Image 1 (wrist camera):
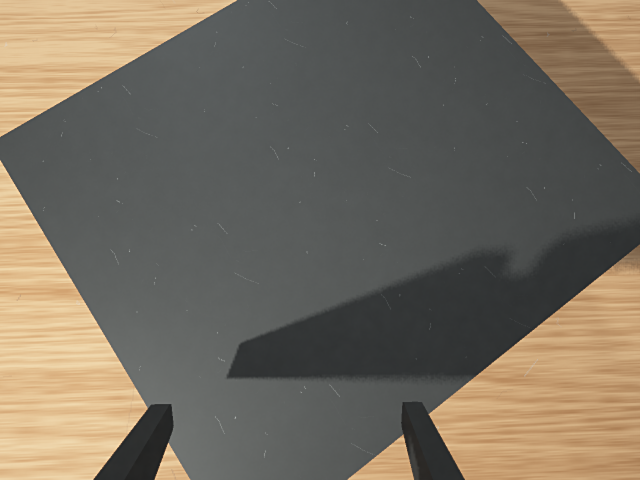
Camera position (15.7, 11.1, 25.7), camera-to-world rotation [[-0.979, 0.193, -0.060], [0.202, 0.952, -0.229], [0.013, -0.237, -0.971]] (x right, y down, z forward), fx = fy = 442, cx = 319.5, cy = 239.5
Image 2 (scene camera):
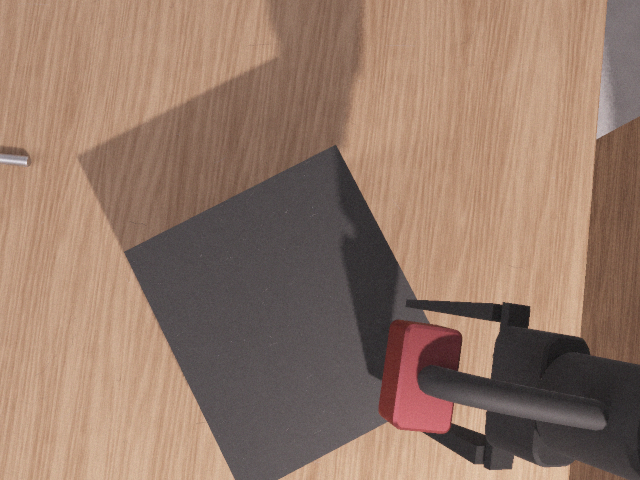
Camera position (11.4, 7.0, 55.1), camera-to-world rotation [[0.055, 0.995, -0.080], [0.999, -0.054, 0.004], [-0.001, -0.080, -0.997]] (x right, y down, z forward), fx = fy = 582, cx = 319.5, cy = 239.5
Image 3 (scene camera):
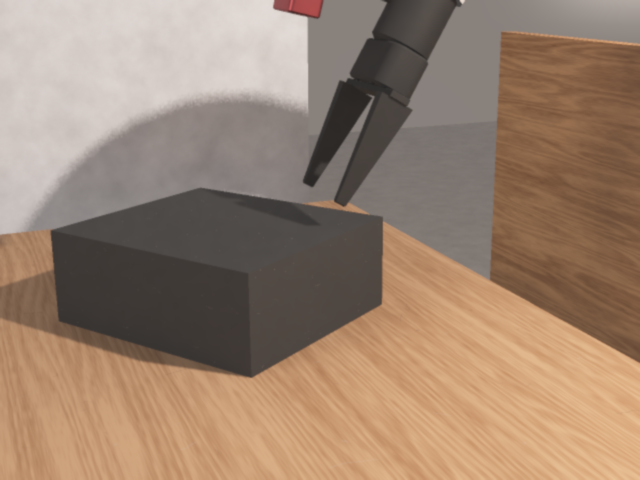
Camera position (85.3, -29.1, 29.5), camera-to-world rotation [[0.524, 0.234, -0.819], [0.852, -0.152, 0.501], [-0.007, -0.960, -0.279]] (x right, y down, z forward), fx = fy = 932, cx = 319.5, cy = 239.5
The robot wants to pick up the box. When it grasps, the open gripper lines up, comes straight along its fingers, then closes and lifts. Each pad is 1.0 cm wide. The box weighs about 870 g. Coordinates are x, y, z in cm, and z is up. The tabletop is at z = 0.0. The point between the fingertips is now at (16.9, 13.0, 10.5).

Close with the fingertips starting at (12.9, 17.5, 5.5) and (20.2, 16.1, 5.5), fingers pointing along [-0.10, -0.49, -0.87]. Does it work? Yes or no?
No
